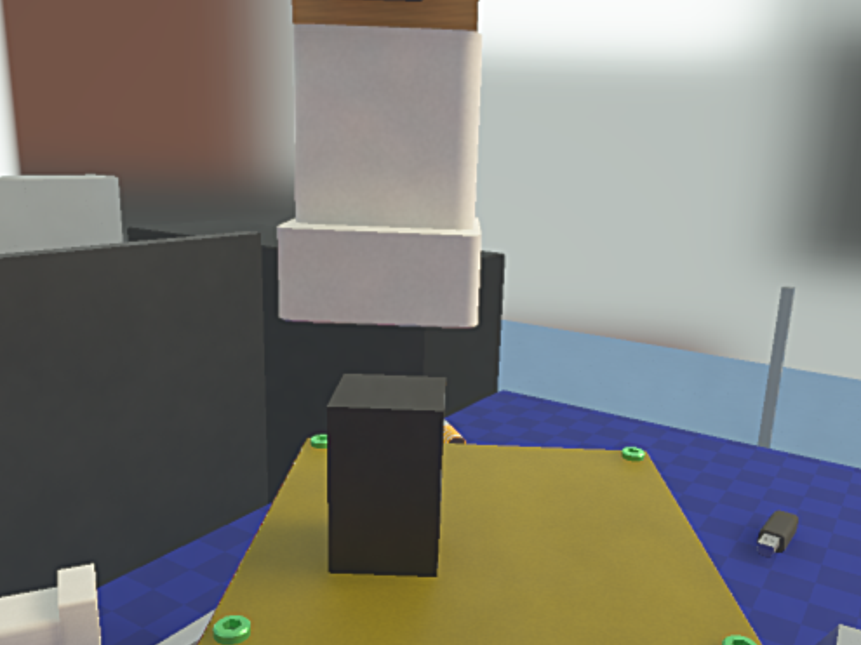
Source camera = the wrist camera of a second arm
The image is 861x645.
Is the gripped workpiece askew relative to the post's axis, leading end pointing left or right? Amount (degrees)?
0°
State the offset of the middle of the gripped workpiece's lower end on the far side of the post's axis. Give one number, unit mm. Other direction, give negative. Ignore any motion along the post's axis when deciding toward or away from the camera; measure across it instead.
-34
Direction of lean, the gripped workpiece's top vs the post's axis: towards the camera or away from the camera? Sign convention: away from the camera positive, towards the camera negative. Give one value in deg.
0
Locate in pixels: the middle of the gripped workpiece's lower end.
x=386, y=305
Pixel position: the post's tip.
x=390, y=391
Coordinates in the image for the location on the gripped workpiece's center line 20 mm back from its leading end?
x=388, y=178
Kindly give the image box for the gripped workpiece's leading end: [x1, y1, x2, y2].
[276, 286, 477, 329]
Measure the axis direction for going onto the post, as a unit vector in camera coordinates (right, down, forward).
[-0.04, 0.96, 0.27]
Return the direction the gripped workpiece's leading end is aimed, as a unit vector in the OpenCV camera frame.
[-0.04, 0.96, 0.27]
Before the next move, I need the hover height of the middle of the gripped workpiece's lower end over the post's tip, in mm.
26
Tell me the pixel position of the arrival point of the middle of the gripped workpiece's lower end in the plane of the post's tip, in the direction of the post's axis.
x=384, y=452
